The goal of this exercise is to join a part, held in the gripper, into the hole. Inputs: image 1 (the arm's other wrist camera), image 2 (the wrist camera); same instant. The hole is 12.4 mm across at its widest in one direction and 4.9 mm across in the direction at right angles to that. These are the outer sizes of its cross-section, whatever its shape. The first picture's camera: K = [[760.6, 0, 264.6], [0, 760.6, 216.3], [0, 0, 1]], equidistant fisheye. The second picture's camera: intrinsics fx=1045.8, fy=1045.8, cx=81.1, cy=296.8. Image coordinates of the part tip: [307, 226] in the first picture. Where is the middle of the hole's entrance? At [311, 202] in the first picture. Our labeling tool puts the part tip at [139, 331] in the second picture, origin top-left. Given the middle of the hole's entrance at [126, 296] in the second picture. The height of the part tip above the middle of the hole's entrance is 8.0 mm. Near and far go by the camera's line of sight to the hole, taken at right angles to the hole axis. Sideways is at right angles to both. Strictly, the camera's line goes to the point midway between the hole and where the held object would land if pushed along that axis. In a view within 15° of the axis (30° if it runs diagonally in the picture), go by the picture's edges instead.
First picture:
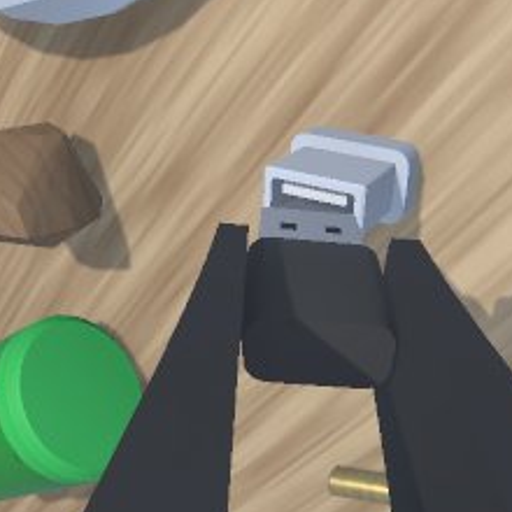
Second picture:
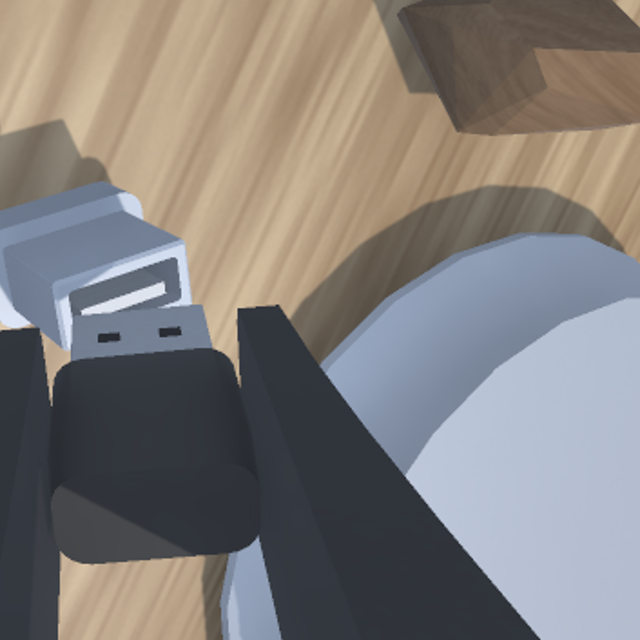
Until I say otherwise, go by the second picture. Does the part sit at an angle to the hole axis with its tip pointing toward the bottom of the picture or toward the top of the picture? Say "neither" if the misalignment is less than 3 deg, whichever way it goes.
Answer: up

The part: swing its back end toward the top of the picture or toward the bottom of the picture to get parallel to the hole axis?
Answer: up

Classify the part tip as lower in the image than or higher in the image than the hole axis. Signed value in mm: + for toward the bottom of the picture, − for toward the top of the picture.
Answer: +2

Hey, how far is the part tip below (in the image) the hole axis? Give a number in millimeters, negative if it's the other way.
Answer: +2

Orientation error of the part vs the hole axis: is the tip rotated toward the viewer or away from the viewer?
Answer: away

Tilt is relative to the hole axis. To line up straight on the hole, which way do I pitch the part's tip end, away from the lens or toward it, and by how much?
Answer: Toward the lens, 20°

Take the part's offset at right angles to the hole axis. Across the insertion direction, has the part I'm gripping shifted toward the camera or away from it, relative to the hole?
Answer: It has shifted toward the camera.

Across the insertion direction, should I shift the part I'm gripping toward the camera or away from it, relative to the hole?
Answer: I should shift it away from the camera.

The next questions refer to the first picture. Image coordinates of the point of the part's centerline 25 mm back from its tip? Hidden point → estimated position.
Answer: [316, 329]

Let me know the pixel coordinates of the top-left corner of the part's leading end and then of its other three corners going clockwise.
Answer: [261, 205], [356, 214], [351, 246], [258, 238]

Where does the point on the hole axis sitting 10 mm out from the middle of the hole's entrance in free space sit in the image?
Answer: [278, 225]

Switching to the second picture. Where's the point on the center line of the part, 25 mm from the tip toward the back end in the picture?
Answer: [153, 478]

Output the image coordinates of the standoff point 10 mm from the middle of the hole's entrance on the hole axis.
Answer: [178, 329]

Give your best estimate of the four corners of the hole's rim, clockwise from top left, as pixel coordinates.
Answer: [67, 292], [176, 255], [182, 299], [75, 337]

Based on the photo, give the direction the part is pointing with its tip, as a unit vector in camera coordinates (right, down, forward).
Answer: [0.01, -0.39, 0.92]

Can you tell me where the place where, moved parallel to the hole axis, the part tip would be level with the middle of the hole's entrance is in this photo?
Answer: [99, 304]

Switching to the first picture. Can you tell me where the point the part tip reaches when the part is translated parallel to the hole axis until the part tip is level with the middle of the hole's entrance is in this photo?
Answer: [331, 208]

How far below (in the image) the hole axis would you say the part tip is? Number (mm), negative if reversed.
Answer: 0
